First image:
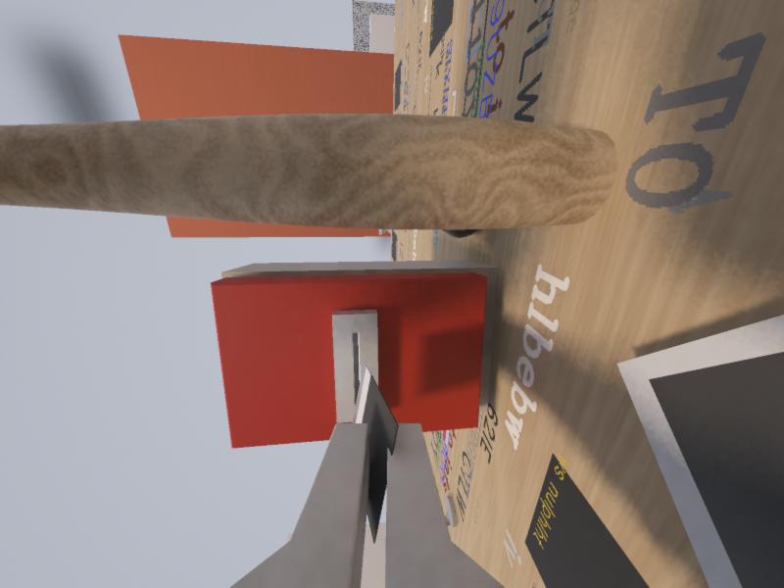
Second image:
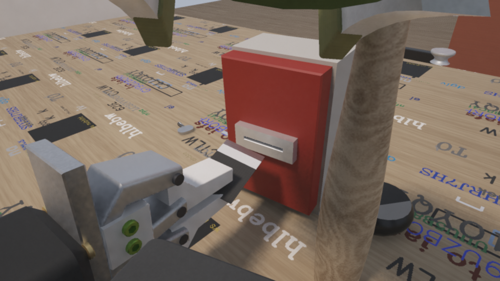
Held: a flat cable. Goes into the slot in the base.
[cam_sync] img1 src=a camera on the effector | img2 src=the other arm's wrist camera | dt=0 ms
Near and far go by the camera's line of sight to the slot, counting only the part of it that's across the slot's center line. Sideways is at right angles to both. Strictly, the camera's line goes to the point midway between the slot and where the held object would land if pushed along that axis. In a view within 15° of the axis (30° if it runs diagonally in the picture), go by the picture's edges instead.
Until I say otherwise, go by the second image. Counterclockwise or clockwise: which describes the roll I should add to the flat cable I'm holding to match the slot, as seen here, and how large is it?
Counterclockwise, 12°.

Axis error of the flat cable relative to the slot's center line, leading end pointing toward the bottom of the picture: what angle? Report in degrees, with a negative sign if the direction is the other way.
-9

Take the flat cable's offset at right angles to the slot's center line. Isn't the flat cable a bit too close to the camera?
No

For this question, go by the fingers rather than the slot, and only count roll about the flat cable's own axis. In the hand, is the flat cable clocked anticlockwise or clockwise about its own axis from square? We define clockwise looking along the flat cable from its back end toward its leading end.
clockwise
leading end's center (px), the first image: (357, 400)
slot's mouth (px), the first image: (356, 369)
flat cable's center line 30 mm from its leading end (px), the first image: (381, 470)
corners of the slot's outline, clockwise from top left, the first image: (352, 333), (358, 333), (360, 404), (355, 404)
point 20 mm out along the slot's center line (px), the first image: (356, 405)
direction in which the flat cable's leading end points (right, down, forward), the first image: [-0.27, -0.12, 0.96]
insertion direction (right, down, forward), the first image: [-0.12, -0.20, 0.97]
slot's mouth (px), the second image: (262, 143)
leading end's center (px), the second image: (245, 148)
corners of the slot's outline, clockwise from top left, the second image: (244, 136), (282, 149), (282, 151), (244, 138)
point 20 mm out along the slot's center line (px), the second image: (241, 162)
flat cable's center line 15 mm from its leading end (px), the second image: (230, 166)
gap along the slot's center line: 8.3 mm
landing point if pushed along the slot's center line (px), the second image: (253, 141)
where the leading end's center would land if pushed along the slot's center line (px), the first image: (357, 386)

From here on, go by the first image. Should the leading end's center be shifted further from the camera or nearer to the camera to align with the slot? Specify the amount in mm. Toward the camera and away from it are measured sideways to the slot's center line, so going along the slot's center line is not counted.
nearer, 5.7 mm
